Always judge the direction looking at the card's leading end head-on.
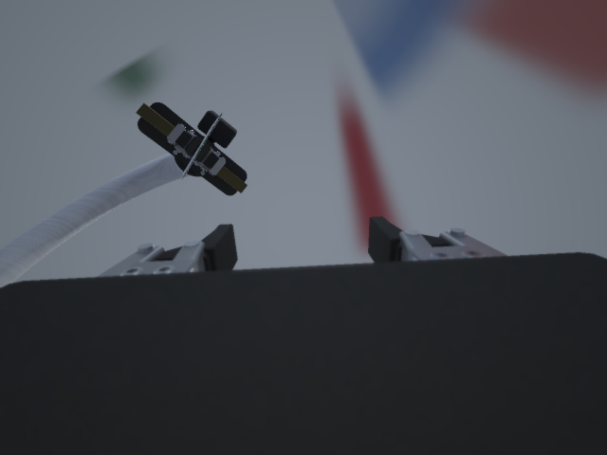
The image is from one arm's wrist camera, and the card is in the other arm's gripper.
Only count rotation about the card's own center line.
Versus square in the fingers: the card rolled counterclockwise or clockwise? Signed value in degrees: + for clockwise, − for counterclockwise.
-6.7

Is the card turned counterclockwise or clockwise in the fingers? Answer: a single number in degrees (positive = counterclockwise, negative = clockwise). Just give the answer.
6.7

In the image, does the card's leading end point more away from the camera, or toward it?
Toward
